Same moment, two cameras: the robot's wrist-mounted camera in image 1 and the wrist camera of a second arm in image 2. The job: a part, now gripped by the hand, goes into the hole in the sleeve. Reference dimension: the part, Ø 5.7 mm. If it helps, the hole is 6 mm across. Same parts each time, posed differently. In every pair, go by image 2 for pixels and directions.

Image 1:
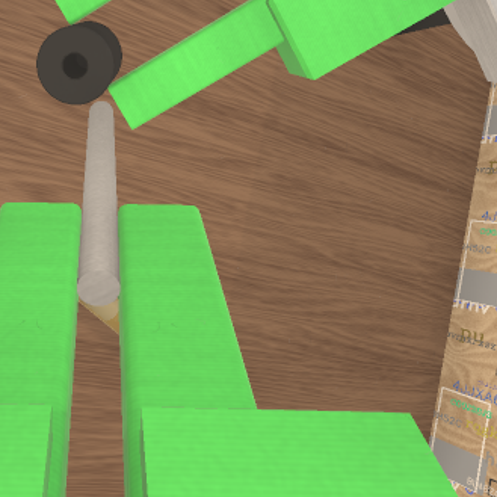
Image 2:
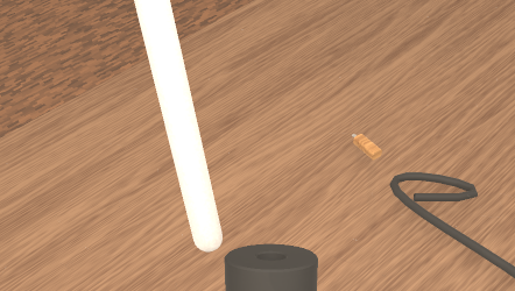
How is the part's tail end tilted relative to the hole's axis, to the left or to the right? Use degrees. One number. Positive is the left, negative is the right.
11
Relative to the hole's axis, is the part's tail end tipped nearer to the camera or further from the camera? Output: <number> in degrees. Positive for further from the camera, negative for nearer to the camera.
0
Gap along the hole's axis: 1 mm

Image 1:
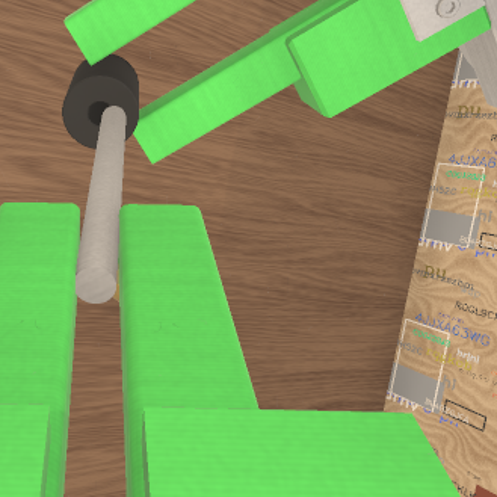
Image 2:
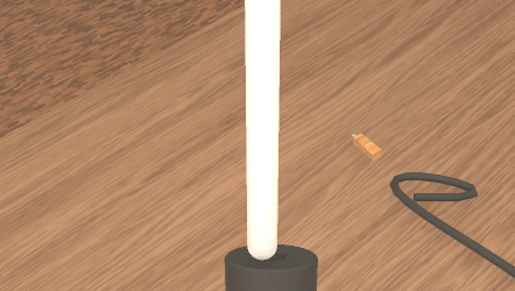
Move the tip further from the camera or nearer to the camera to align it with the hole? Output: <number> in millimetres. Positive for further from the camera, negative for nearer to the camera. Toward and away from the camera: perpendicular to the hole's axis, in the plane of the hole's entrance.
3
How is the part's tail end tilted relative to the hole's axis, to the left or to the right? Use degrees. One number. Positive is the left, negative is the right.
0
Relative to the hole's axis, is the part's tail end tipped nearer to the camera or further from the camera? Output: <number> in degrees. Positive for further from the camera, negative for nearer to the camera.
0
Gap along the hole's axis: 0 mm

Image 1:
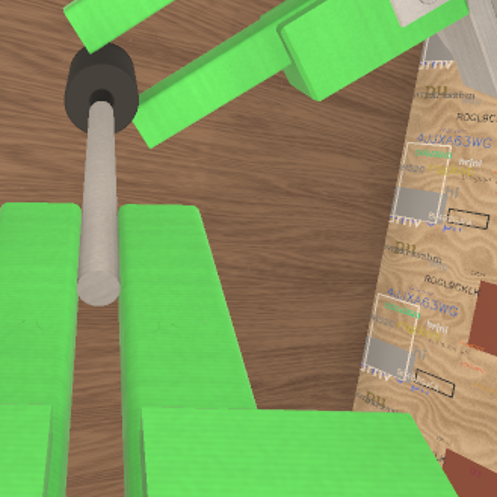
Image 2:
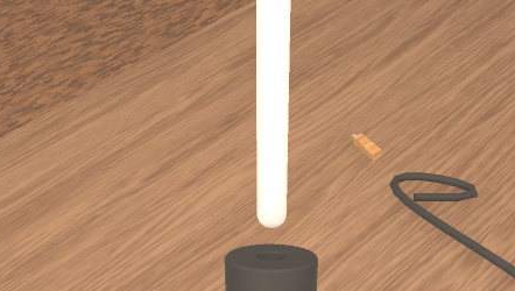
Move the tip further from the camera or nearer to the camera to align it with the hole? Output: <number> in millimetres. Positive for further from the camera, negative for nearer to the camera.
0
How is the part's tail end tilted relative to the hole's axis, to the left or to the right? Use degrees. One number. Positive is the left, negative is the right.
0
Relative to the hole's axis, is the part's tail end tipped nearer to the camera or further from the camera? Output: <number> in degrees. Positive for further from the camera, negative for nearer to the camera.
0
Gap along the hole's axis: 6 mm

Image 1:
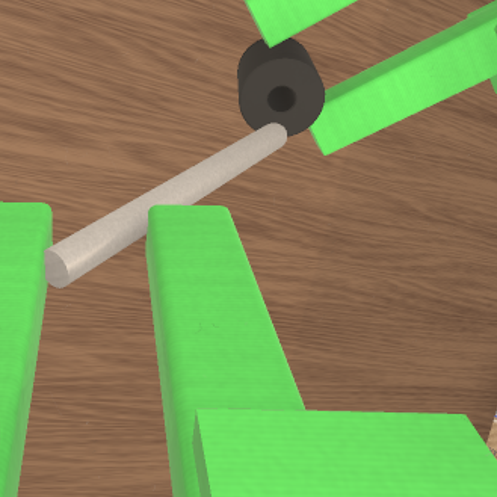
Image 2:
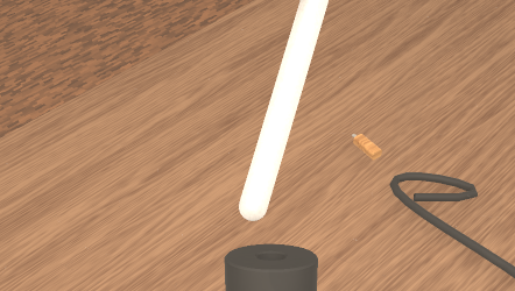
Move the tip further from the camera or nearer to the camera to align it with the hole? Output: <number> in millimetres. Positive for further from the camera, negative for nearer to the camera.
-3
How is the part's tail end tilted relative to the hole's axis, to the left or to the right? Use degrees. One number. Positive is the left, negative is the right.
-16
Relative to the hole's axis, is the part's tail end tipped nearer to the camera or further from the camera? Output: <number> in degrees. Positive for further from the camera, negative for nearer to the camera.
25
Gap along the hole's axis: 6 mm

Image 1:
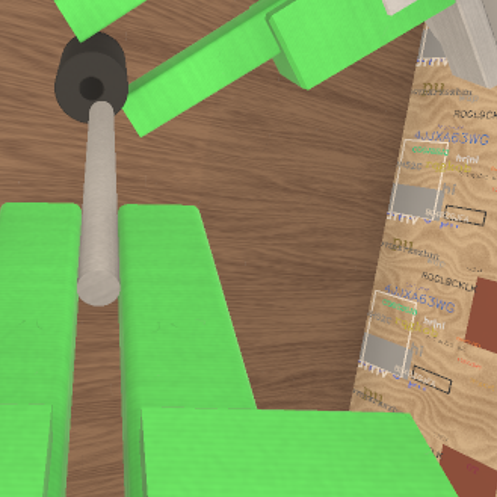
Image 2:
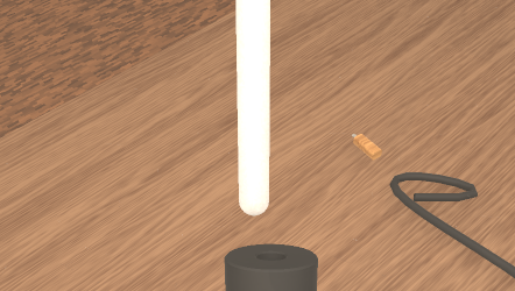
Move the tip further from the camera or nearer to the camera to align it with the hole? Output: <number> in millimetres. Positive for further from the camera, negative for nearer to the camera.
1
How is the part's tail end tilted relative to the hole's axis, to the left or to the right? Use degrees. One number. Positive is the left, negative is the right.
0
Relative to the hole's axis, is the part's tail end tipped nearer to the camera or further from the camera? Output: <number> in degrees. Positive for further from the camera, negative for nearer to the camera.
0
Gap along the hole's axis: 8 mm
